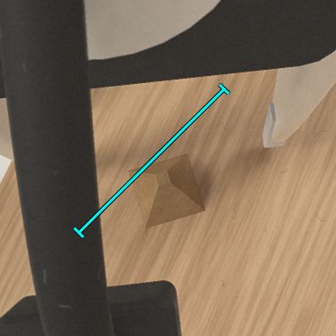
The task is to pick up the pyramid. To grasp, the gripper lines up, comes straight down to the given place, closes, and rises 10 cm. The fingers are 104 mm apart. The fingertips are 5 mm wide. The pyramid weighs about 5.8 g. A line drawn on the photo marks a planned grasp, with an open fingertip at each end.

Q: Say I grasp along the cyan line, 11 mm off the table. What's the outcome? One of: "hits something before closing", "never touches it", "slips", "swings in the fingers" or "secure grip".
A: slips
